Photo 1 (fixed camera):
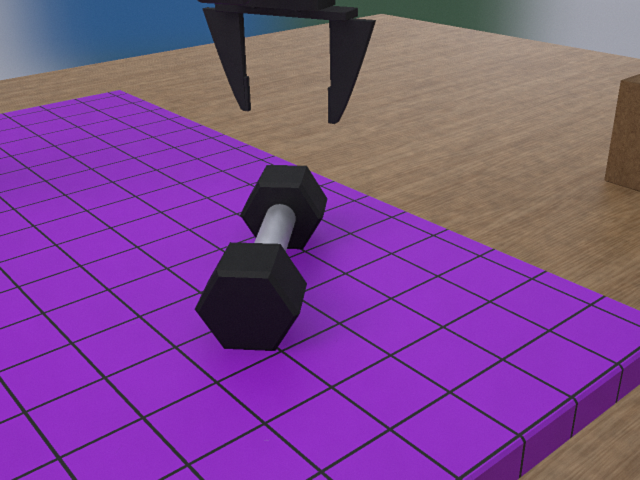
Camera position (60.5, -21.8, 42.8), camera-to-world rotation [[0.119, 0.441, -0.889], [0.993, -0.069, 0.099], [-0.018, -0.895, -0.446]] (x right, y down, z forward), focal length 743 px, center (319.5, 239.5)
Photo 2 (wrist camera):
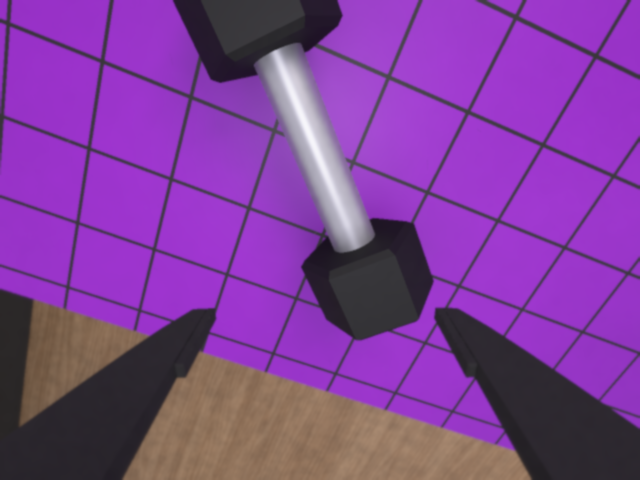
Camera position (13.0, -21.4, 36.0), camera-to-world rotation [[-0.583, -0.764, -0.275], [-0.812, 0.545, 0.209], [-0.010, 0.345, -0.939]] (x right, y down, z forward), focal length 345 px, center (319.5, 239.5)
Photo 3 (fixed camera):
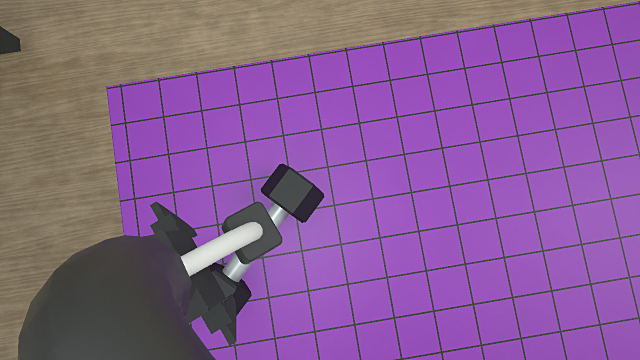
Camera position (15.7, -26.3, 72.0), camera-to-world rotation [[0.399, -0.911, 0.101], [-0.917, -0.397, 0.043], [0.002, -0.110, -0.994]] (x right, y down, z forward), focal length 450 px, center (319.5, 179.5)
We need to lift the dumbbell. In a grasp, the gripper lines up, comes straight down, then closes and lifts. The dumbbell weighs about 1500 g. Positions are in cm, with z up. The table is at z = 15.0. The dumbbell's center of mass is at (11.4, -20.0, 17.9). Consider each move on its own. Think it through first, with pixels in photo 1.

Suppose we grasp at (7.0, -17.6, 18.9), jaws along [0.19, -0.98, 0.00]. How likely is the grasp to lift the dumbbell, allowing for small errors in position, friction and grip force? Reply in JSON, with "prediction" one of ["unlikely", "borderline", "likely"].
Open fingertips: (256, 214) and (337, 202)
Their height above the table: 3.9 cm
Way in: clear.
The fingers overlap it by 1.7 cm from their tips.
They meet a corner or a slope.
That's too steep for friction to hold.
Answer: {"prediction": "unlikely"}

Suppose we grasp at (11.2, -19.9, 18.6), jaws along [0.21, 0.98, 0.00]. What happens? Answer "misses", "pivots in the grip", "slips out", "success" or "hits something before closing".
Open fingertips: (226, 235) and (316, 238)
Their height above the table: 3.6 cm
Way in: clear.
The fingers overlap it by 0.6 cm from their tips.
They meet a corner or a slope.
That's too steep for friction to hold.
Answer: slips out
